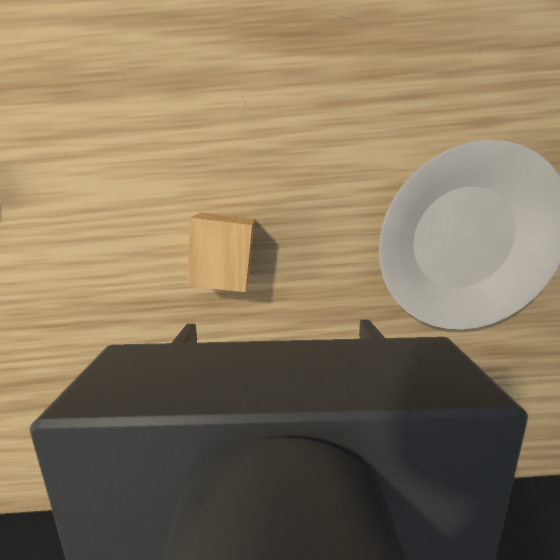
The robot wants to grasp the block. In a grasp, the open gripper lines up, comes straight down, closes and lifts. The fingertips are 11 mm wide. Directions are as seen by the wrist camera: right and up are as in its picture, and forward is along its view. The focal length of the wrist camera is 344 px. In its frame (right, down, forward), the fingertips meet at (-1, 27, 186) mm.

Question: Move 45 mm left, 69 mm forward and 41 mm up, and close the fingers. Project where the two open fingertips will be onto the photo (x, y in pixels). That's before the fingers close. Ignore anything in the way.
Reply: (158, 262) and (277, 259)

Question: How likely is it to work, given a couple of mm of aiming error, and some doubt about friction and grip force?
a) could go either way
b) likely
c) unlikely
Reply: c

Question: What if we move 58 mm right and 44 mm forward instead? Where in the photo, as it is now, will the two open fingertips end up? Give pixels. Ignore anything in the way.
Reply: (299, 322) and (431, 319)

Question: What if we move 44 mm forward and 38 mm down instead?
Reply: (212, 378) and (344, 375)

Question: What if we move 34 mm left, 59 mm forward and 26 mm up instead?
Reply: (168, 282) and (291, 279)

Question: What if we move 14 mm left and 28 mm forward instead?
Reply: (185, 325) and (327, 322)

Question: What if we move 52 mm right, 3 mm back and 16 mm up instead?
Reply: (293, 302) and (458, 298)

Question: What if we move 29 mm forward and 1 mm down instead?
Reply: (208, 326) and (348, 323)

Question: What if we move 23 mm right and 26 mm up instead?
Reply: (240, 283) and (402, 279)

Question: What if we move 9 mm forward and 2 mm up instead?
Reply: (200, 325) and (355, 321)
